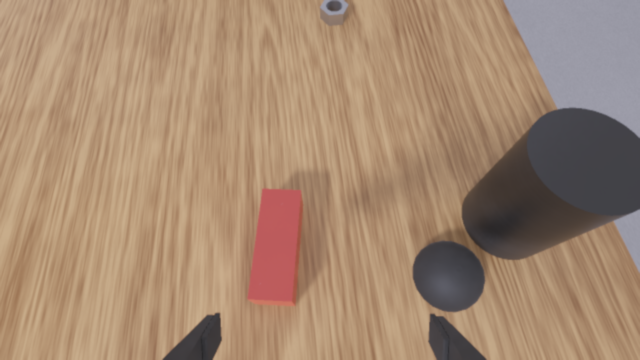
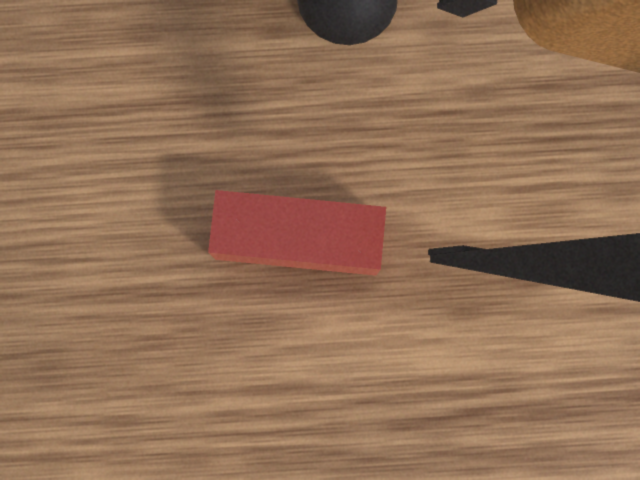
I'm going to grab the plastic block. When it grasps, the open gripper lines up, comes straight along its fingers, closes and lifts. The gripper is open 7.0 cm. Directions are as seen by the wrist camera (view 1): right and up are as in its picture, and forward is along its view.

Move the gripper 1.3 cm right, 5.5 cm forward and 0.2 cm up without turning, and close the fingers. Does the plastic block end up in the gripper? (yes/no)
no
